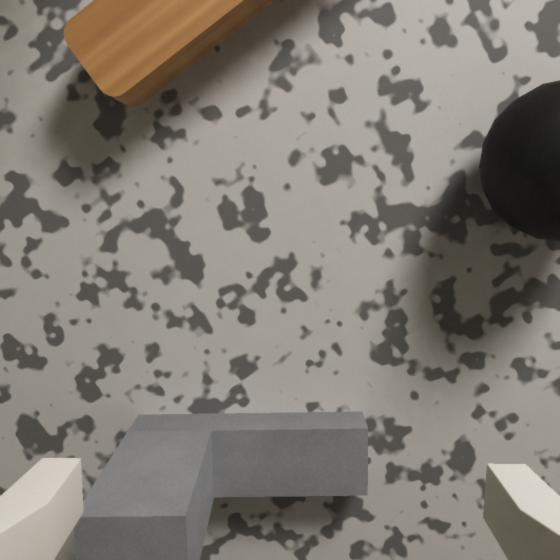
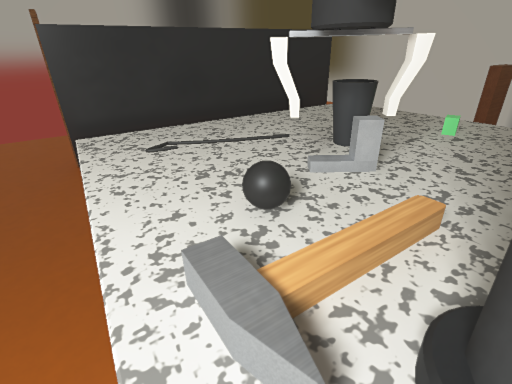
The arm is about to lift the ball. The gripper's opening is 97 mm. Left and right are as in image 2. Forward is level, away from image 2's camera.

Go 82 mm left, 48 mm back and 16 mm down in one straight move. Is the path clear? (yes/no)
yes
